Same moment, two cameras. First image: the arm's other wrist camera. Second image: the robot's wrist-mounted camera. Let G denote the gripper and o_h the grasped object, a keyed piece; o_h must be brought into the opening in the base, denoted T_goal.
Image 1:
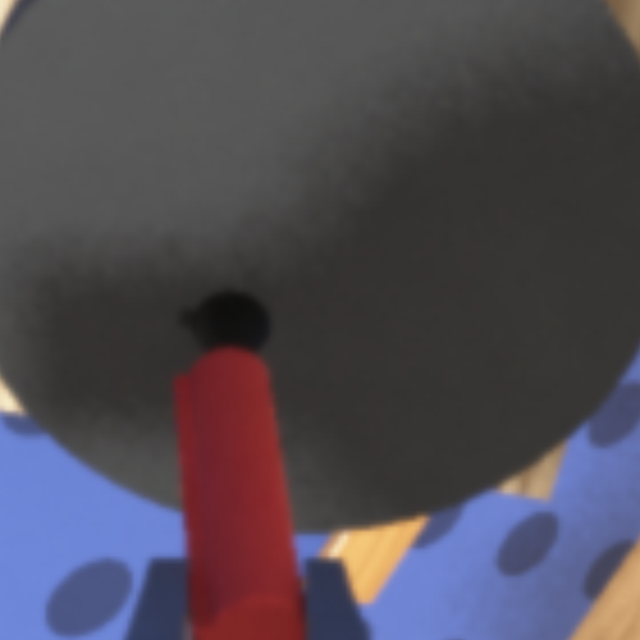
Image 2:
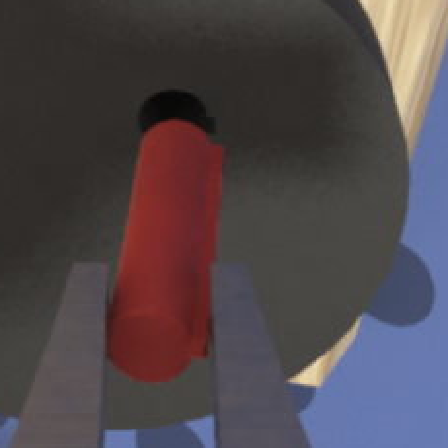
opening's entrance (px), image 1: (231, 325)
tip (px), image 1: (227, 379)
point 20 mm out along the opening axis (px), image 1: (229, 425)
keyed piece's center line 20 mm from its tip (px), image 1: (242, 499)
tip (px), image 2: (176, 149)
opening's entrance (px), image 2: (173, 119)
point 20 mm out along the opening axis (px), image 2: (174, 213)
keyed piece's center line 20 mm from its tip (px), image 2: (163, 241)
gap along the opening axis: 9 mm
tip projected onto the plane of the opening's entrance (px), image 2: (175, 110)
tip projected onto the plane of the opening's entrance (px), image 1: (228, 336)
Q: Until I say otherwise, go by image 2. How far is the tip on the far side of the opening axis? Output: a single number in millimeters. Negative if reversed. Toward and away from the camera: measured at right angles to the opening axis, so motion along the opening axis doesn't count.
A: -2
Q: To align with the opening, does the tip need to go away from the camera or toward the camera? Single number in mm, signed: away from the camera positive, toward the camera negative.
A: 2
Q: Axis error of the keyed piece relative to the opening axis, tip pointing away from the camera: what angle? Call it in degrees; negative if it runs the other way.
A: 4
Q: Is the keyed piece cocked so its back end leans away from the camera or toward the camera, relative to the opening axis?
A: toward
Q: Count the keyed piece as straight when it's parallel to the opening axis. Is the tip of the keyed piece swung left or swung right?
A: It's swung right.
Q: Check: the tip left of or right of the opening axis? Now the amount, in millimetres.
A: 0 mm
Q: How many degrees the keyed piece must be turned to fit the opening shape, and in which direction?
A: 11° clockwise
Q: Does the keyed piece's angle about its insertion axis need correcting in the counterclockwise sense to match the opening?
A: No.
